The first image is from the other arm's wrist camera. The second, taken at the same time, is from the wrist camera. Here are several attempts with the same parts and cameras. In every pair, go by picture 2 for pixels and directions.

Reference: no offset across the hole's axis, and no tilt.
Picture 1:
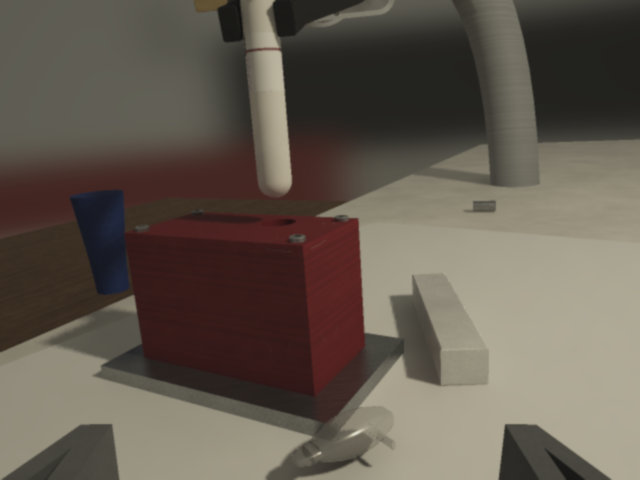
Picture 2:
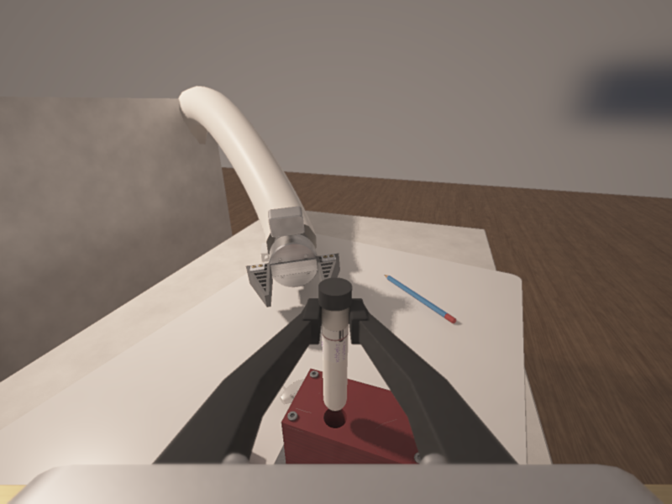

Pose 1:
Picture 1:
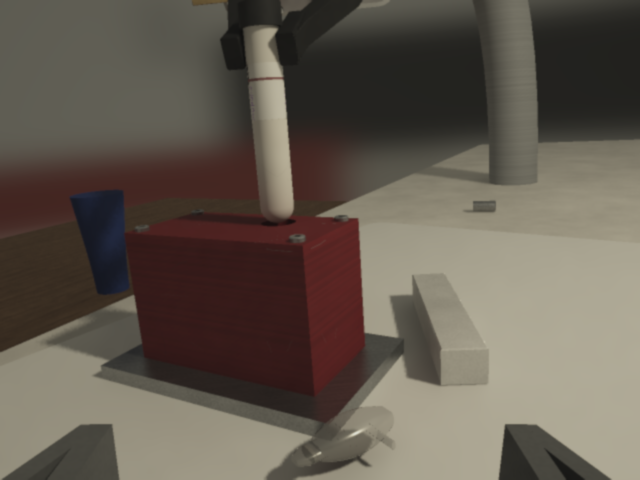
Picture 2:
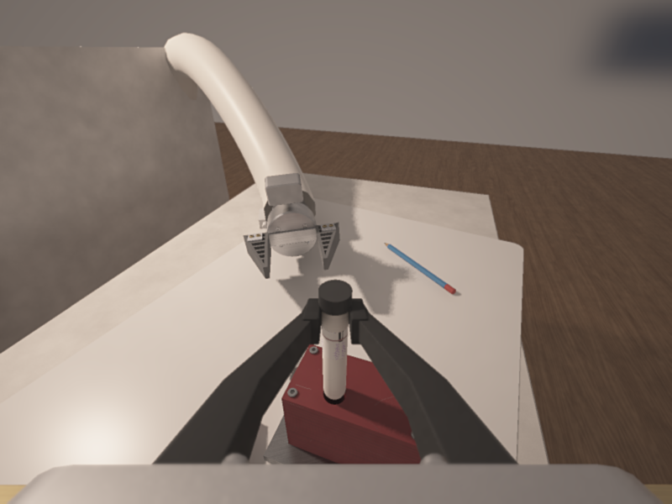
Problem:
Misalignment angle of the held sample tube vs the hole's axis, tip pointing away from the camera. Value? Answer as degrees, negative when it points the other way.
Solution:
0
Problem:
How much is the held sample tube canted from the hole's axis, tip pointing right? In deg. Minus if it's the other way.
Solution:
0
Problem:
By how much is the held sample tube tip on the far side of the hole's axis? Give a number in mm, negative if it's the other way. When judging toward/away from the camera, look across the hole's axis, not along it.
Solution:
0.0

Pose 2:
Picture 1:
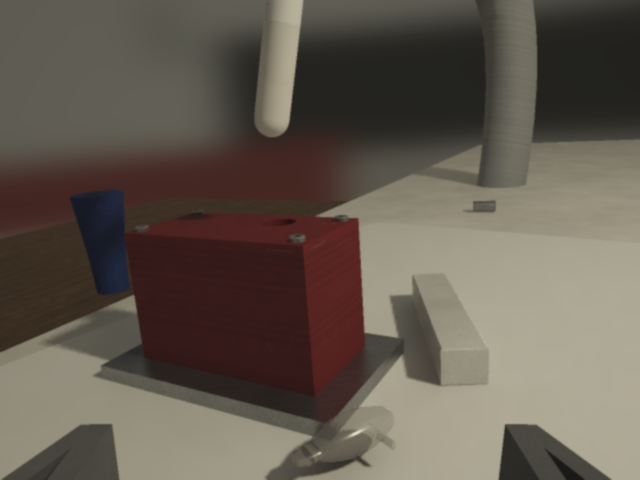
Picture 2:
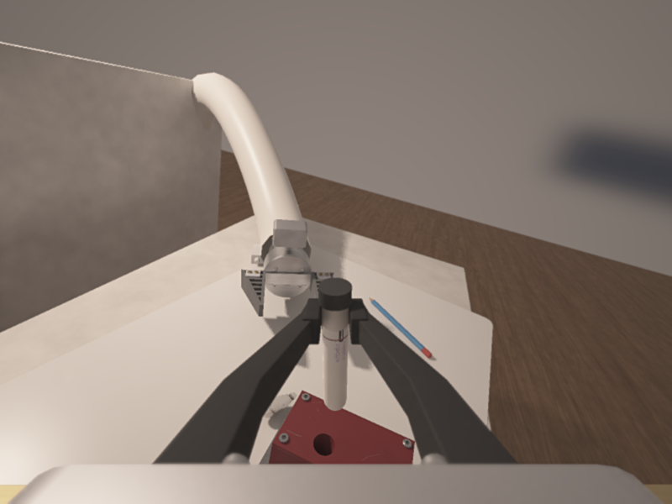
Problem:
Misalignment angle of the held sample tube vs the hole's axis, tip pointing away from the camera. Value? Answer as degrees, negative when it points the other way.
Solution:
4
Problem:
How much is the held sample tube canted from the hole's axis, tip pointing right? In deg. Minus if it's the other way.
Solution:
11
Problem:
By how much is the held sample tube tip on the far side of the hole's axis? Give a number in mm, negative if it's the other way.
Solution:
1.5

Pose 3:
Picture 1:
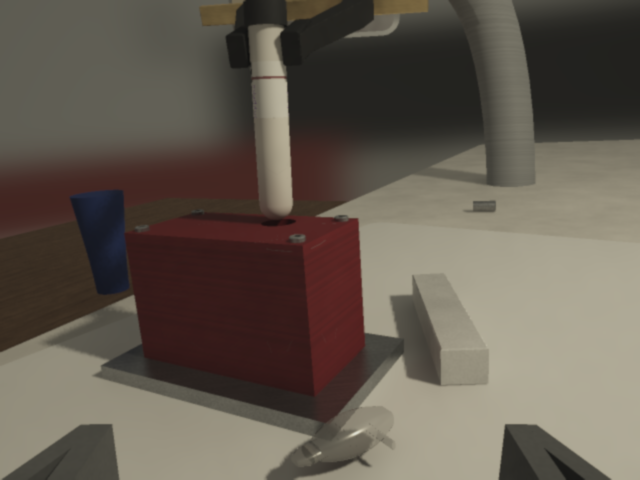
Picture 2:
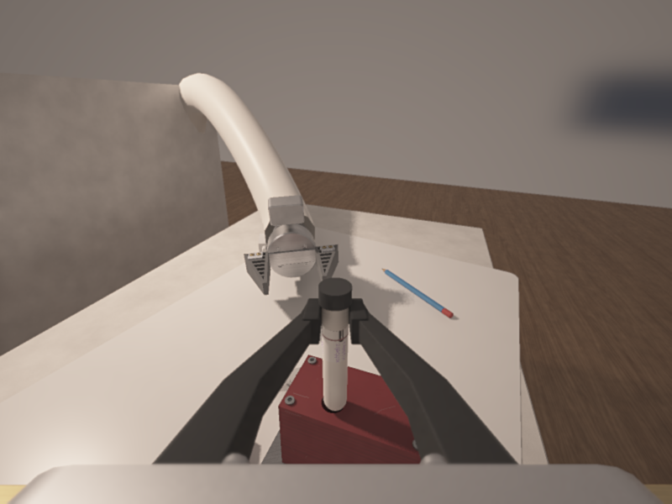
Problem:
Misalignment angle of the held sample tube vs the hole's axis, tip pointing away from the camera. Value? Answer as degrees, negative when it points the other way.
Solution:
0
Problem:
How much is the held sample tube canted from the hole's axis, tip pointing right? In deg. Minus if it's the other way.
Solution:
2
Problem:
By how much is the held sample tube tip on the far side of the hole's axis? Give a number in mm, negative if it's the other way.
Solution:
-2.6
